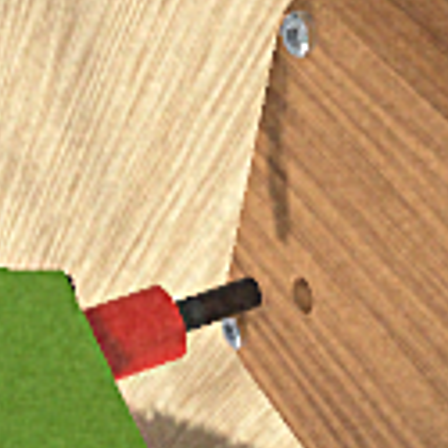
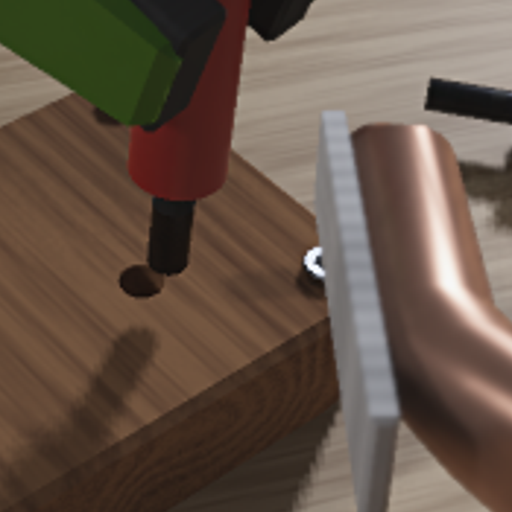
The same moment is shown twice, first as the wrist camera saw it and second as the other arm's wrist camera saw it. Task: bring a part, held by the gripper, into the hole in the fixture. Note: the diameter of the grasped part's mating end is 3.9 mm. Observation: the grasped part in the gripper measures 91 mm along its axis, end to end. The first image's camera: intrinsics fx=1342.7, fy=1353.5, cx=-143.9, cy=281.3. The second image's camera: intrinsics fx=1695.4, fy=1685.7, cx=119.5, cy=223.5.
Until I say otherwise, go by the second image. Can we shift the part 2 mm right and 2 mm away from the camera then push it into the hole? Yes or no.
No. That move goes the wrong way. Swing the part's rear end 2° left and 3° towards the camera, pivoting on its tip. Move the part 2 mm left and 2 mm away from the camera. Then slide it straight in.
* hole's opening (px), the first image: (301, 294)
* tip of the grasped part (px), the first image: (253, 291)
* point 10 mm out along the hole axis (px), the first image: (224, 316)
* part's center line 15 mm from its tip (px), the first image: (137, 331)
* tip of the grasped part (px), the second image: (167, 262)
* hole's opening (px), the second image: (141, 281)
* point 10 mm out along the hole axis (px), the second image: (145, 205)
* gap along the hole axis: 4 mm
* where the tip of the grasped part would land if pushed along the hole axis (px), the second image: (165, 295)
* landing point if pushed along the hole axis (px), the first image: (287, 282)
